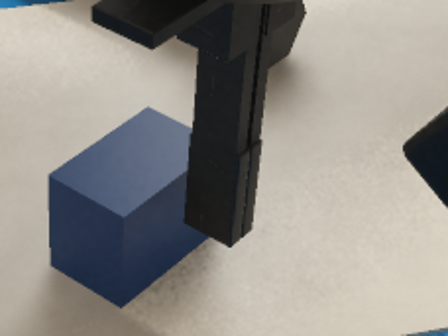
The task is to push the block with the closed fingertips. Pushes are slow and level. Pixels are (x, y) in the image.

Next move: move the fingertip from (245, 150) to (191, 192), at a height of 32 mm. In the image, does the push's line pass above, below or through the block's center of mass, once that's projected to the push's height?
Below it

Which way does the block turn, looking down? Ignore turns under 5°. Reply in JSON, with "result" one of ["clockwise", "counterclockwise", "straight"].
{"result": "clockwise"}
